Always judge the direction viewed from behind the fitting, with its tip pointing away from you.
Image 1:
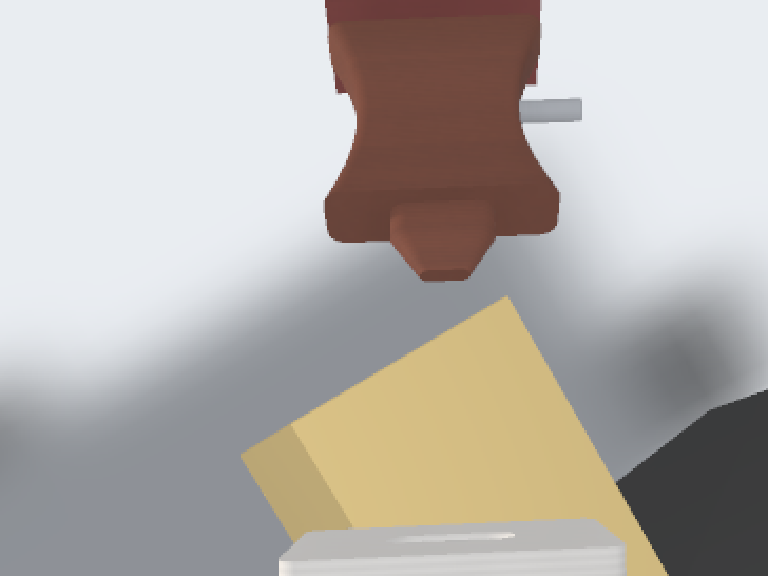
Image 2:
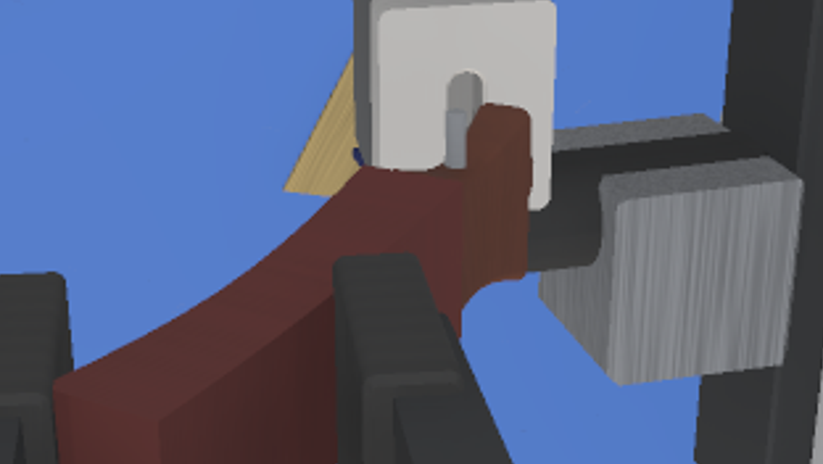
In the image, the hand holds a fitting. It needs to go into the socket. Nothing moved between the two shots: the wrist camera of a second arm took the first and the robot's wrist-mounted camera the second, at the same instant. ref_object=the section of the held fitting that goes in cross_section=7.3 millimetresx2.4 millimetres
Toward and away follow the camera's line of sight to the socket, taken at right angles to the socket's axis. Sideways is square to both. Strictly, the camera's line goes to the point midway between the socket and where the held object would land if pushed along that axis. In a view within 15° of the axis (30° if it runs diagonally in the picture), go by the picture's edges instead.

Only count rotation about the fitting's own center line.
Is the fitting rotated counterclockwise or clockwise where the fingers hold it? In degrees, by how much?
0°
